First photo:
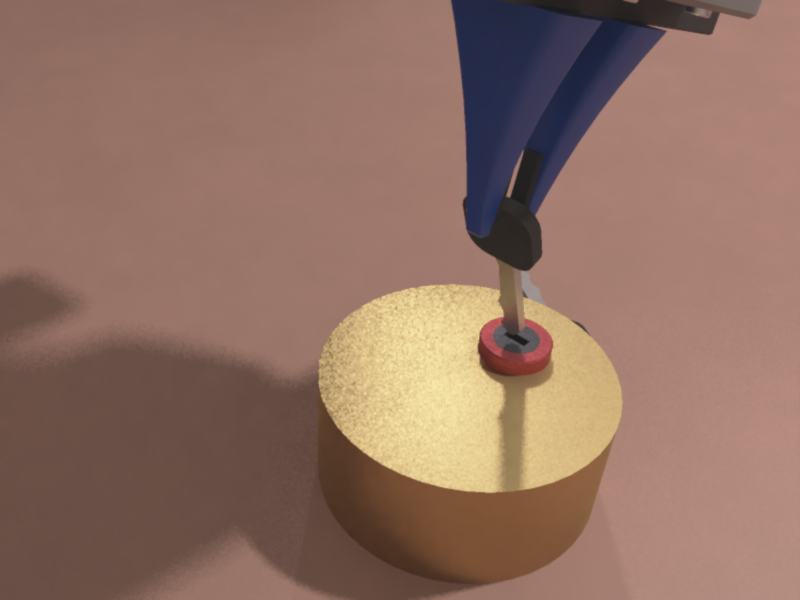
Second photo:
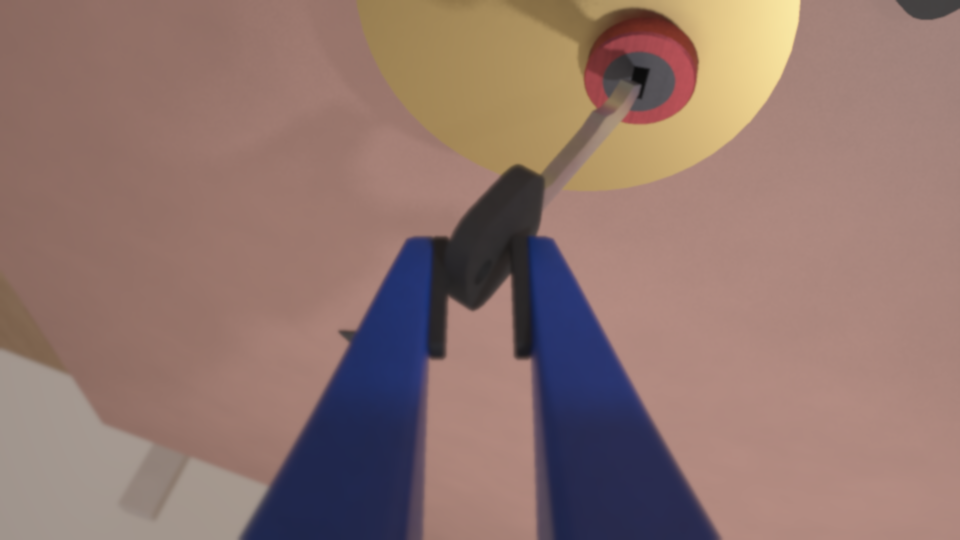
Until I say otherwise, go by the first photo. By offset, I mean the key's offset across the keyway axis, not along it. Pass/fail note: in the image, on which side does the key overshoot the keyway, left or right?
Left

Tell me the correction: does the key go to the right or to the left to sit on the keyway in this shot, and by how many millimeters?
To the right, 1.2 millimeters

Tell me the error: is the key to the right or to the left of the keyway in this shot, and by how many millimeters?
To the left, 1.2 millimeters

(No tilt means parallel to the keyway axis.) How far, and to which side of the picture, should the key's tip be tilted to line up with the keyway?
9° to the left

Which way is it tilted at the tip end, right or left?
right

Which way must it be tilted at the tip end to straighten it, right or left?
left

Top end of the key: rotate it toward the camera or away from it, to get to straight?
Away

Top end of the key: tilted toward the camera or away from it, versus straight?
Toward
